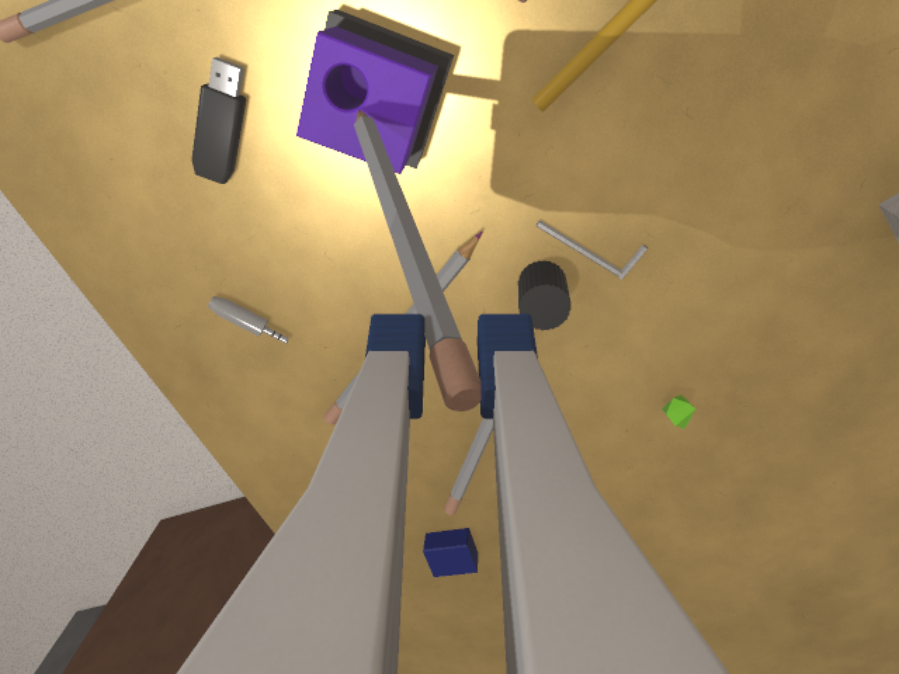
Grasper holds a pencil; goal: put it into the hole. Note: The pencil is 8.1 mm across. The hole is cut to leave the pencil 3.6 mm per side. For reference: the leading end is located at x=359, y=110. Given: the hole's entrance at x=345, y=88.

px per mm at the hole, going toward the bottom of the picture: 3.0
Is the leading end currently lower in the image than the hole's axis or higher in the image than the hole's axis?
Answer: lower
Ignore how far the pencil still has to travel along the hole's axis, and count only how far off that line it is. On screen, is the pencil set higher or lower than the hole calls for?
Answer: lower
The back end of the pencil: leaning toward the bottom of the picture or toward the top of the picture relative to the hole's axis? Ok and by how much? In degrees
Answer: down, 10.7°
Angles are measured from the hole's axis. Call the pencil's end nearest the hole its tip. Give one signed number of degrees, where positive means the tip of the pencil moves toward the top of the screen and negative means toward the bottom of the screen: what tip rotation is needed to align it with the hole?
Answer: -10.7
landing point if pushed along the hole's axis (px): x=360, y=109
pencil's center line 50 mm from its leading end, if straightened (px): x=322, y=143
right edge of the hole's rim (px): x=366, y=88
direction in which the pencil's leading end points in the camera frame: [-0.25, -0.65, 0.72]
